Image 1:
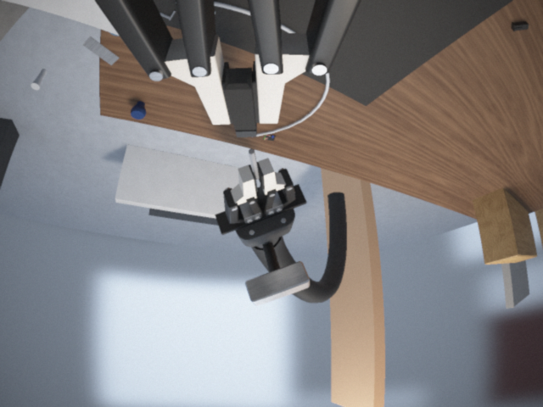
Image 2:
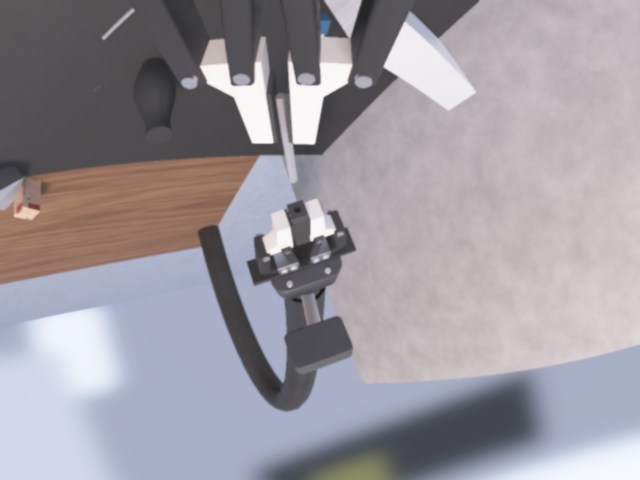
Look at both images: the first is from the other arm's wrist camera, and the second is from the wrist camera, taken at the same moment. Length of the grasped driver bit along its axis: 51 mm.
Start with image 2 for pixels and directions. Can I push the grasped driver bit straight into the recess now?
Yes. It's lined up and straight, so slide it straight in.
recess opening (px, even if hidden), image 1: [247, 127]
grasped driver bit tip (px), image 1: [251, 151]
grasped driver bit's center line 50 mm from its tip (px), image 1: [256, 176]
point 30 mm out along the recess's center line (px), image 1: [251, 152]
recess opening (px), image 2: [297, 209]
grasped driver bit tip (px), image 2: [293, 180]
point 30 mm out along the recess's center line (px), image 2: [293, 178]
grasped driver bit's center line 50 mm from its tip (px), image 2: [280, 98]
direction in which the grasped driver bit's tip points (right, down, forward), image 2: [0.01, 0.39, 0.92]
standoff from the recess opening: 29.1 mm
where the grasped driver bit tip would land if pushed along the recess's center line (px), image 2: [297, 209]
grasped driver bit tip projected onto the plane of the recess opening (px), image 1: [247, 127]
